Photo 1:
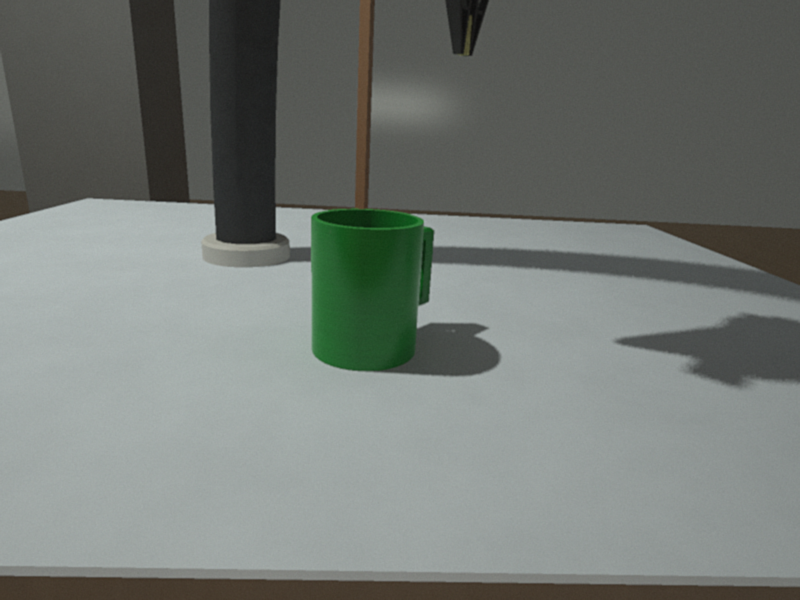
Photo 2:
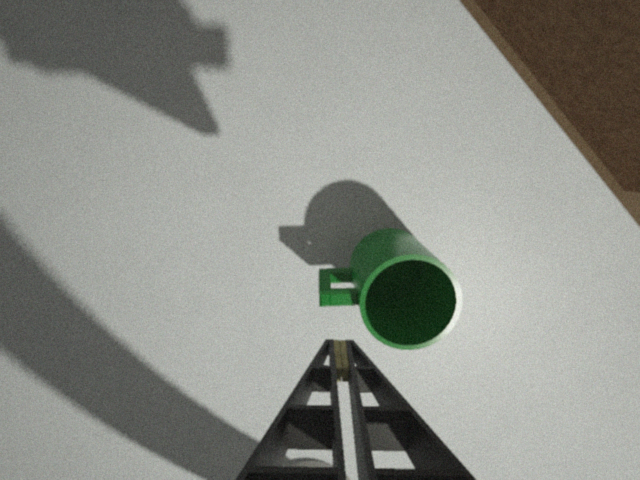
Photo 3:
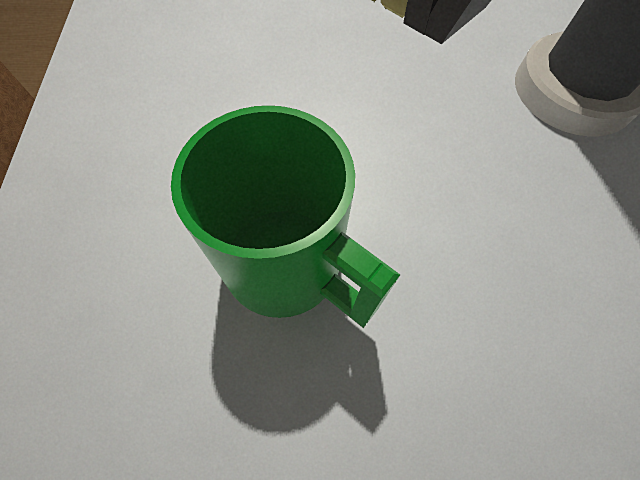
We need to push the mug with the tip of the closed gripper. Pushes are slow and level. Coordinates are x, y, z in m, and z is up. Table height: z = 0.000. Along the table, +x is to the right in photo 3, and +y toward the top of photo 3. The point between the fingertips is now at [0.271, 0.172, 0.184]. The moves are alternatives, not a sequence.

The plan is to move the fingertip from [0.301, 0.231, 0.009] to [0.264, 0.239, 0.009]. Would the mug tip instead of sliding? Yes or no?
No

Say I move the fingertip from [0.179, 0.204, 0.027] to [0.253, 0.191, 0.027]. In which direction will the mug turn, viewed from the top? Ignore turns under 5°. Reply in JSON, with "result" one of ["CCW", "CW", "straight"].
{"result": "CCW"}

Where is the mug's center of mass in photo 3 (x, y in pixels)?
[285, 239]

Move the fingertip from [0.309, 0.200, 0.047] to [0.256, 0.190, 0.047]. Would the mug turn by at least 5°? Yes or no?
Yes

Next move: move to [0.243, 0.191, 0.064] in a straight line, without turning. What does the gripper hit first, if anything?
The mug

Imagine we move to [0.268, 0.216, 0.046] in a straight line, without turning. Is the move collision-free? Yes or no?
No

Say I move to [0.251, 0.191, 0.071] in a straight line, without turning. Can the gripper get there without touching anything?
No.
